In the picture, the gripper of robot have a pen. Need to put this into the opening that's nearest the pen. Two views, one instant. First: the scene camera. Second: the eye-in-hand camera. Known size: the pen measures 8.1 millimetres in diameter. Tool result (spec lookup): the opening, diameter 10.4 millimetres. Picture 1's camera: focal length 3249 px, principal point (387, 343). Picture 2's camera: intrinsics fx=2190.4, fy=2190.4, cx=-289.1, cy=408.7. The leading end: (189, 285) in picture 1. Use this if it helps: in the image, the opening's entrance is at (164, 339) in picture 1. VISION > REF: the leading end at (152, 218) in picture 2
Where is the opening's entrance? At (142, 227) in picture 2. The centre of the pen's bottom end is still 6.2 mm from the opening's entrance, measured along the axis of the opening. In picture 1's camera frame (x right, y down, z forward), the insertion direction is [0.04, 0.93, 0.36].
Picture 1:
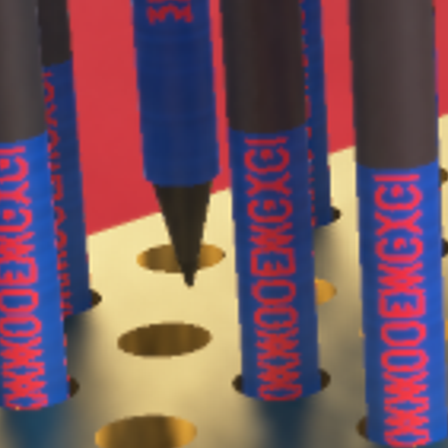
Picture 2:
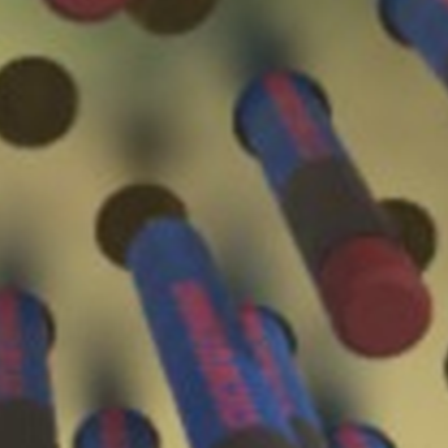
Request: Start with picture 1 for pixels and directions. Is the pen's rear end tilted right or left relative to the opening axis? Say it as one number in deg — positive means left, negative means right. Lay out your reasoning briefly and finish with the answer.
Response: Leading end at (189, 285)
20 mm back along its center line: (177, 110)
If it were straight, that would be at (177, 107)
The difference has a component of 0.4 px left
At about 9.51 px/mm, that's 0.4 / 9.51 = 0.0 mm
Its rear end leans asin(0.0 / 20) = 0° that way
Answer: 0

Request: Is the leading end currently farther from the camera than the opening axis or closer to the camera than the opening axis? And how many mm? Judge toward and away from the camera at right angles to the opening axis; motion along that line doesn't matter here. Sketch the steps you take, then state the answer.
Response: Picture 1: leading end at (189, 285), opening at (164, 339)
Picture 2: leading end at (152, 218), opening at (142, 227)
Let g be the gap along the axis, d the offset away from picture 1's camera, and s the offset to the right in picture 1
s ≈ 3.1 mm
In picture 1 it looks 5.6 mm out along the axis: 0.93 g + 0.36 d = 5.6
In picture 2 it looks 1.3 mm across the axis (right is positive): -0.97 d + 0.25 s = 1.3
Solving: g = 6.2 mm, d = -0.5 mm
Answer: Closer, 0.5 mm
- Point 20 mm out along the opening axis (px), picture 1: (152, 164)
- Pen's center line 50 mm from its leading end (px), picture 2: (224, 401)
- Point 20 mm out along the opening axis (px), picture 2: (158, 290)
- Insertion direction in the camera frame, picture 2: [0.10, -0.39, 0.92]
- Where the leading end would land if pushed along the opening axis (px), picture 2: (147, 200)
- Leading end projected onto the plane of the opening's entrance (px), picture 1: (193, 339)

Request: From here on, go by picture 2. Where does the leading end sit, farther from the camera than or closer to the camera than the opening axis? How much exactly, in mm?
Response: Closer, 2.9 mm

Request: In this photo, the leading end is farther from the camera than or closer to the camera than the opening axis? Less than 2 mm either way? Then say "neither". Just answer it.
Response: Closer
